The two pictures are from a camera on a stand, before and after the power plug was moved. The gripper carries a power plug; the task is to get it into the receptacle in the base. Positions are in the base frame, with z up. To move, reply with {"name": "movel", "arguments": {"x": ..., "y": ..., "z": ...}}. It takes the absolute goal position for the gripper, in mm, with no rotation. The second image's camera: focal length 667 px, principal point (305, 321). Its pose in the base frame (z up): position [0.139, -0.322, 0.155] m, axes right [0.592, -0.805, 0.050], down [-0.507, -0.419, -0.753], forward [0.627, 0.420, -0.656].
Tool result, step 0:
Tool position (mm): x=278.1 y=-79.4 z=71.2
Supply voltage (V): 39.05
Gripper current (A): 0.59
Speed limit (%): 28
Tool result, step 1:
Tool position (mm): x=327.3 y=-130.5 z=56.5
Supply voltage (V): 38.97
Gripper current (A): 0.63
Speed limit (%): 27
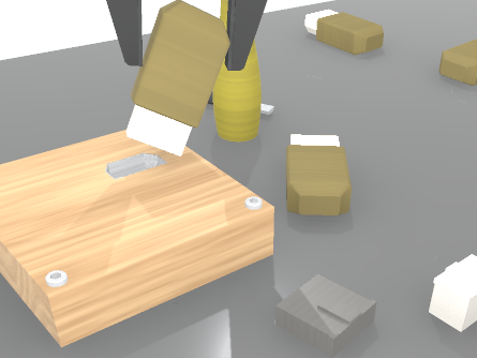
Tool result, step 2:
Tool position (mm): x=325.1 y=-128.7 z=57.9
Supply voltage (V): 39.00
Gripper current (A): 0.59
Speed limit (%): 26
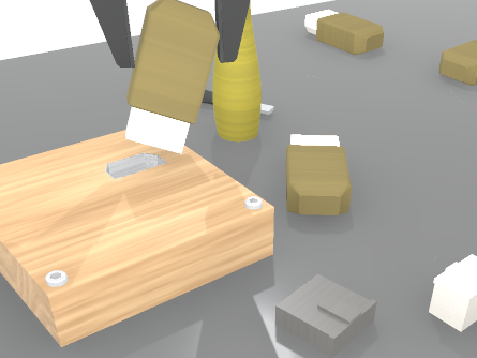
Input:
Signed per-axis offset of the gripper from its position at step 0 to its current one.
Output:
x=47.0 y=-49.3 z=-13.3
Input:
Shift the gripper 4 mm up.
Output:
{"name": "movel", "arguments": {"x": 325.1, "y": -128.7, "z": 61.9}}
